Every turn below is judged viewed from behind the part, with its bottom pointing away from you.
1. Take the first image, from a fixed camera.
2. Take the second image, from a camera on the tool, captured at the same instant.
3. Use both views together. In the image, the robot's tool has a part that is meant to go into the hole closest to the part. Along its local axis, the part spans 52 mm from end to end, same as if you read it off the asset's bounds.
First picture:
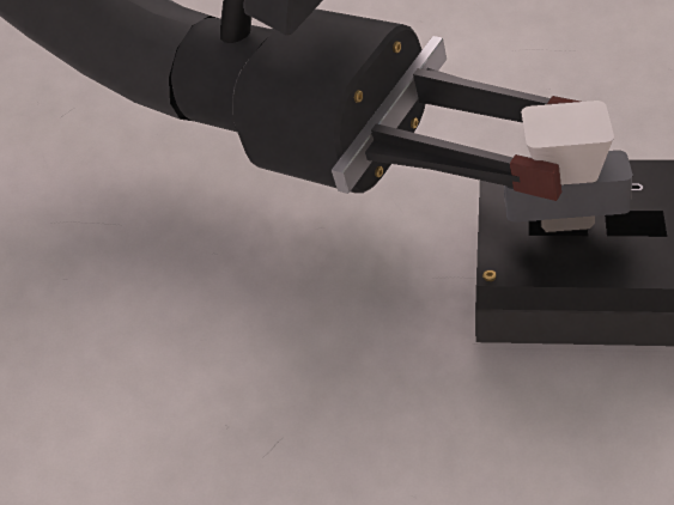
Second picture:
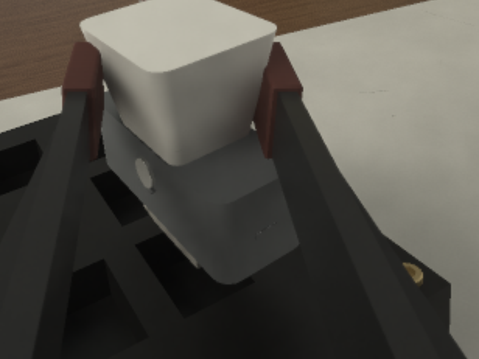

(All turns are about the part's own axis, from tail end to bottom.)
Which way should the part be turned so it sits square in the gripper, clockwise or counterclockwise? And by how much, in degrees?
clockwise, 30°

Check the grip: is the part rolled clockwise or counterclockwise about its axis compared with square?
counterclockwise
